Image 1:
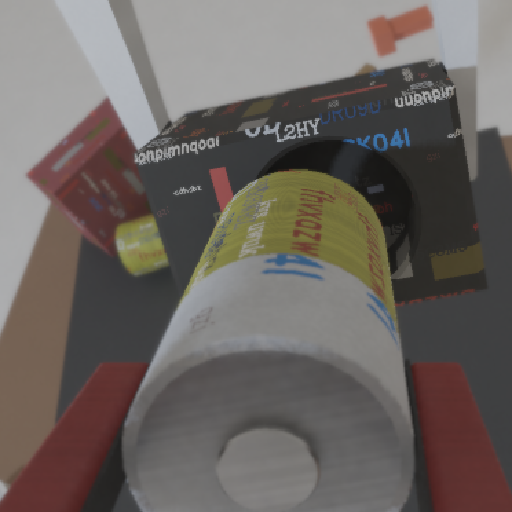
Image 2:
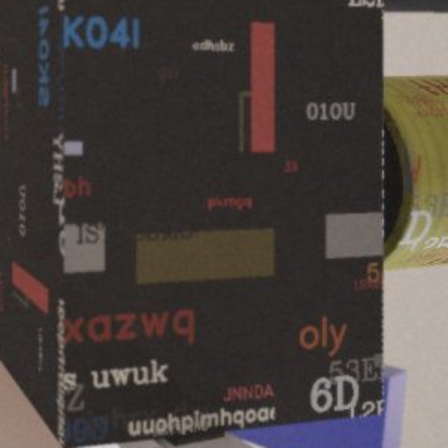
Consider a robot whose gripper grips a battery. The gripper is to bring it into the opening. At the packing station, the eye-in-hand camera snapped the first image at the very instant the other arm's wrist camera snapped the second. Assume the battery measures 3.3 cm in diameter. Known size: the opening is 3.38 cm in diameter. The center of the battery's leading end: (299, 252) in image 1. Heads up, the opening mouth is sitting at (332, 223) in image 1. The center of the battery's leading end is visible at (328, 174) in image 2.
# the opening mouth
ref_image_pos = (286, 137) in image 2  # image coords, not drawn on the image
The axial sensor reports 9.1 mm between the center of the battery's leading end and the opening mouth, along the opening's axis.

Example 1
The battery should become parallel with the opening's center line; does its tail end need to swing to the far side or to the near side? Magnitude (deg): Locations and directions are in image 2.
Near side, 2 degrees
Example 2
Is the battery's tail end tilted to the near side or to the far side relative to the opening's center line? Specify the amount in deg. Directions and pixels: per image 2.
Far side, 2 degrees
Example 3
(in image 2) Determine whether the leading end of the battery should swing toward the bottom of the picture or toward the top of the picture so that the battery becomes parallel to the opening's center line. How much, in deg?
Up, 1 degree
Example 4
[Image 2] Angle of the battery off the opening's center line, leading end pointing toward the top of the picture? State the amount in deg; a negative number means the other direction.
-1
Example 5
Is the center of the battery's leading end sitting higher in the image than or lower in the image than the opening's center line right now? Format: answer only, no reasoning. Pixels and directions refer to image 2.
Lower
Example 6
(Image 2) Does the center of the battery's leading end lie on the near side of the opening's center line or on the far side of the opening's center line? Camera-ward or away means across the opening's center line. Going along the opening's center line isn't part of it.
Far side
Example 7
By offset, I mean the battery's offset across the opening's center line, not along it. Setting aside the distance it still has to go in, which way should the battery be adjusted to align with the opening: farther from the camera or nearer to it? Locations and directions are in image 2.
Nearer
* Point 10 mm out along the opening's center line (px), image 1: (330, 241)
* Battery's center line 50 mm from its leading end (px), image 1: (277, 407)
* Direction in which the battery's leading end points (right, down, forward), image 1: [0.00, -0.38, 0.93]
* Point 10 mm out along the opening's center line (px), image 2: (338, 137)
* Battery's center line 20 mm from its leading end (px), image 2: (423, 169)
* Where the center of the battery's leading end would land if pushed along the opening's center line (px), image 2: (281, 175)
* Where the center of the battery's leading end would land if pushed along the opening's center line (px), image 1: (303, 235)
